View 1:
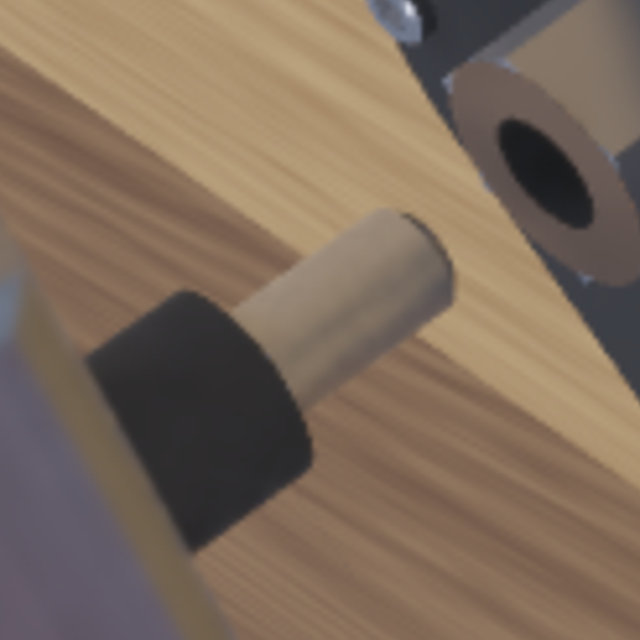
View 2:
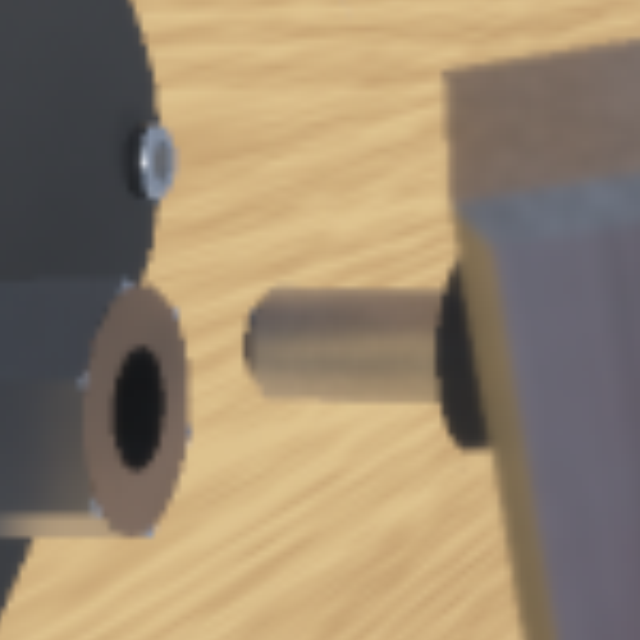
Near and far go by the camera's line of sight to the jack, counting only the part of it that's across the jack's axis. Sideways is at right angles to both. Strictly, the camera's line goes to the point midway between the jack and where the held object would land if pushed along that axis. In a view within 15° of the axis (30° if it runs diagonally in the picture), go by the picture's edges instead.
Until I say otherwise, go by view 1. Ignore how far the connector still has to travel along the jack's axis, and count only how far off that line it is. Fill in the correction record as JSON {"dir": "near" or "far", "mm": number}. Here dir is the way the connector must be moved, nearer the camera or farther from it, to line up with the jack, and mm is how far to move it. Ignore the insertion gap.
{"dir": "near", "mm": 4.0}
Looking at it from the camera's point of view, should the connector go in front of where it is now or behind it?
front
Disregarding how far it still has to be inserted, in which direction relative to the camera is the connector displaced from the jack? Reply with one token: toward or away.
away
